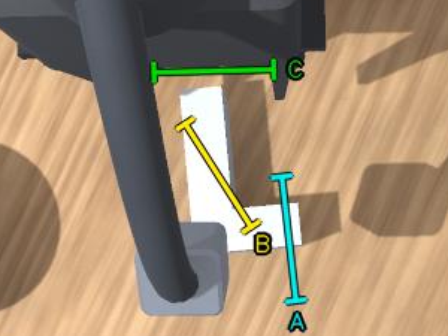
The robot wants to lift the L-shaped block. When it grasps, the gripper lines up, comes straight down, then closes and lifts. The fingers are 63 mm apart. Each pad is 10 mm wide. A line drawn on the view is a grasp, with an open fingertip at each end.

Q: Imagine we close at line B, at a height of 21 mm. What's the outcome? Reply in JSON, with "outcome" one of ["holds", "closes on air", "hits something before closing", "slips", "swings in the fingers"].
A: {"outcome": "hits something before closing"}
